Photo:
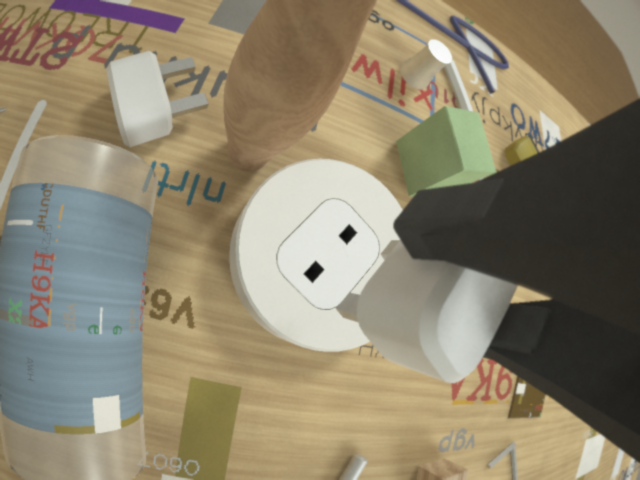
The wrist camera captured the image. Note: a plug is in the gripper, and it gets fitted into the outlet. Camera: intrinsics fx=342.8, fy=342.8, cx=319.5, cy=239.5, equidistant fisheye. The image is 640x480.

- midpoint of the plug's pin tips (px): (367, 277)
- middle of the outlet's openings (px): (331, 252)
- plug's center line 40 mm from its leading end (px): (485, 292)
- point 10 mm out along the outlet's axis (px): (342, 248)
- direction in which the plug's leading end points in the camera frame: [-0.52, 0.00, 0.85]
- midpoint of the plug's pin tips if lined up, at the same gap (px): (379, 235)
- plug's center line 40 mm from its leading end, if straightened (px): (464, 261)
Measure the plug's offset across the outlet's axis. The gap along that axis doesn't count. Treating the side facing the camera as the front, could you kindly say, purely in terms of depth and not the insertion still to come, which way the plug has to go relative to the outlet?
Toward the back
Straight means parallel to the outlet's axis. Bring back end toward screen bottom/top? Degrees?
Toward screen top, 11°
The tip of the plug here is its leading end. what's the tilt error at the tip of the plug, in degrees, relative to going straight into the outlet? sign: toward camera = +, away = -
+8°
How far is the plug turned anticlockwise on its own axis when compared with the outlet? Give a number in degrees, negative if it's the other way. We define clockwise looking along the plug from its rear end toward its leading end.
0
